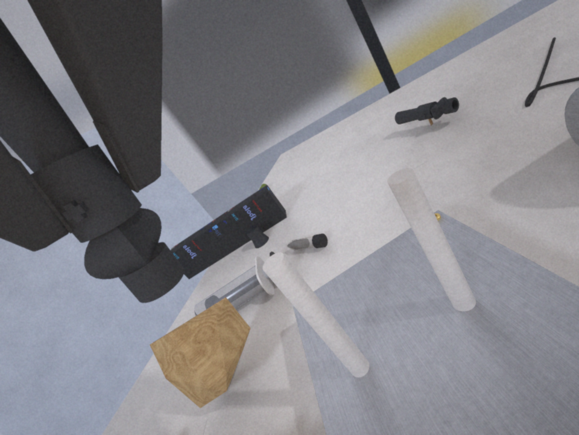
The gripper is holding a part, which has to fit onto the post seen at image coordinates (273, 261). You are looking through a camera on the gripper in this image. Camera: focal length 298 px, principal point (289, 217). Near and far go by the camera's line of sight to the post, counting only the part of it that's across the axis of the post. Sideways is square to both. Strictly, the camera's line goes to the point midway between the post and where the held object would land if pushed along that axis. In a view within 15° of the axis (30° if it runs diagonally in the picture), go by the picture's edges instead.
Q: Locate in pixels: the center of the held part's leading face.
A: (162, 284)
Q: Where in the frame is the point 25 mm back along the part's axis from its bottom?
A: (103, 211)
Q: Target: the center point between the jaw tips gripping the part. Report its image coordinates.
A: (102, 208)
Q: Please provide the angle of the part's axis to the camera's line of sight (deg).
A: 68
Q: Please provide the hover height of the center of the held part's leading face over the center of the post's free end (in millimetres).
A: 19.6
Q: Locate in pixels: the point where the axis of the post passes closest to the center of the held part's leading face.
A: (237, 218)
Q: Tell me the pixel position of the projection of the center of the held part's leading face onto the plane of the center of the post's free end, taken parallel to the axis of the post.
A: (207, 326)
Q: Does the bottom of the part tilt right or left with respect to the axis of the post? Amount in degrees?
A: 8° left
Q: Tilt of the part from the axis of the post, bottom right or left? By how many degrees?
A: 8° left
